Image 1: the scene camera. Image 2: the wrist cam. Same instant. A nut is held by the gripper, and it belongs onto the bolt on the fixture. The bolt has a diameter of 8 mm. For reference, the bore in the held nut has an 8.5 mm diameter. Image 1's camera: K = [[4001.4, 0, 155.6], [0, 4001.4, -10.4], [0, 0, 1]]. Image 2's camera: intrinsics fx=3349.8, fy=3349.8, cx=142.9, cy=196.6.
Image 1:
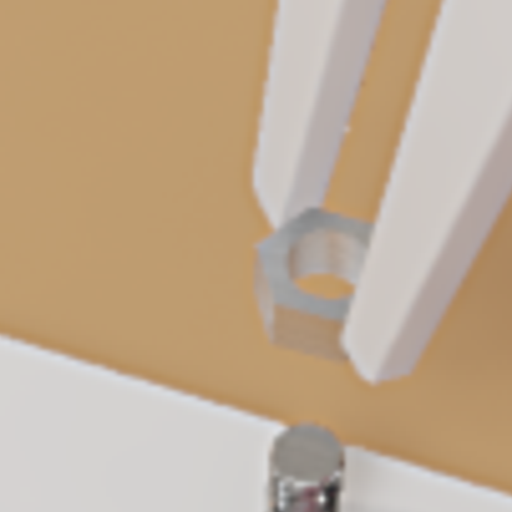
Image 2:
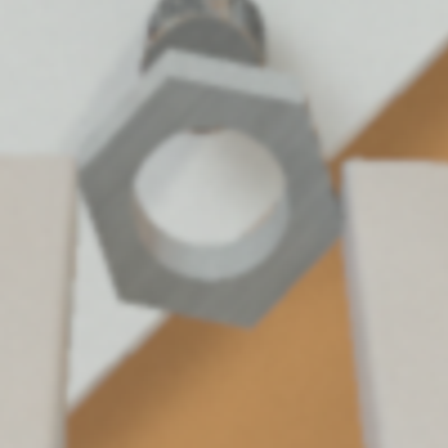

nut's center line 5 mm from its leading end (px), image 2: (210, 195)
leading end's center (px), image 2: (209, 171)
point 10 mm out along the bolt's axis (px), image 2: (198, 105)
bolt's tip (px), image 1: (307, 453)
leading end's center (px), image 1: (323, 306)
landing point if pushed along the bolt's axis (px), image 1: (310, 443)
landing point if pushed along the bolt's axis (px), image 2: (216, 86)
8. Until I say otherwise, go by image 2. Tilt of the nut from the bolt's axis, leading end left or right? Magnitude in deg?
left, 2°
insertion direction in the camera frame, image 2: [0.04, -0.22, 0.97]
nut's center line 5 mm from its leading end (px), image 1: (327, 275)
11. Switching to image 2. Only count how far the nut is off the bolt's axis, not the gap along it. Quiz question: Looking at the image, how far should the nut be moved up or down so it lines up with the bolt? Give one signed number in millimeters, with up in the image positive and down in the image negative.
+0.8 mm
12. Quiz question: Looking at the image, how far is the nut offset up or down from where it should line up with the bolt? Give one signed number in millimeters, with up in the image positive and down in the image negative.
-0.8 mm
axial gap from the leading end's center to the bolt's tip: 24.7 mm
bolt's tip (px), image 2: (202, 73)
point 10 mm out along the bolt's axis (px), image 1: (312, 399)
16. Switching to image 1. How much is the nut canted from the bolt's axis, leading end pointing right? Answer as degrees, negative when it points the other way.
-1
